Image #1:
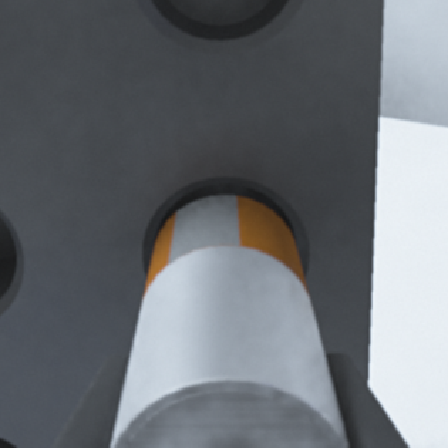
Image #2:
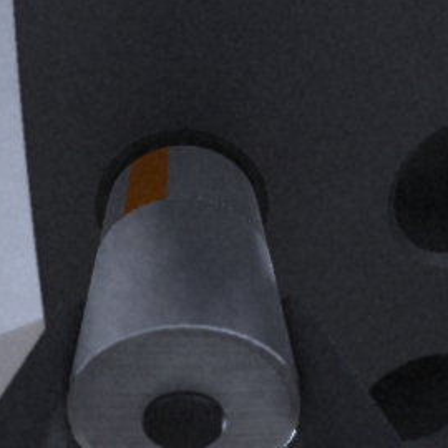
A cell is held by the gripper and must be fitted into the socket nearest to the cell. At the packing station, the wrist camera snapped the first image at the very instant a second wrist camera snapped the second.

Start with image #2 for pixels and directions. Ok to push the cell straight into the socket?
Yes. It's lined up and straight, so push it straight in.
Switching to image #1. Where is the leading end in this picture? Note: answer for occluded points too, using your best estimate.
(225, 262)
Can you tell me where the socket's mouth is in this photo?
(225, 256)
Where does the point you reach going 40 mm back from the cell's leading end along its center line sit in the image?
(228, 420)
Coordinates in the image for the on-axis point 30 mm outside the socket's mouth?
(227, 356)
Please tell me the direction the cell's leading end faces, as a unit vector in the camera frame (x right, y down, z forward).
[0.03, -0.23, 0.97]
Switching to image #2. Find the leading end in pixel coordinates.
(182, 214)
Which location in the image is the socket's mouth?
(181, 210)
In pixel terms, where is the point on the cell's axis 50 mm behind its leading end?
(183, 418)
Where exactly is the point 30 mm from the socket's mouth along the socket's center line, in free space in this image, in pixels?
(182, 308)
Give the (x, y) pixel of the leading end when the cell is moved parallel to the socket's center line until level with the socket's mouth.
(182, 209)
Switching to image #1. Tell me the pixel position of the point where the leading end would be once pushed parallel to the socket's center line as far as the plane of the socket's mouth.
(225, 257)
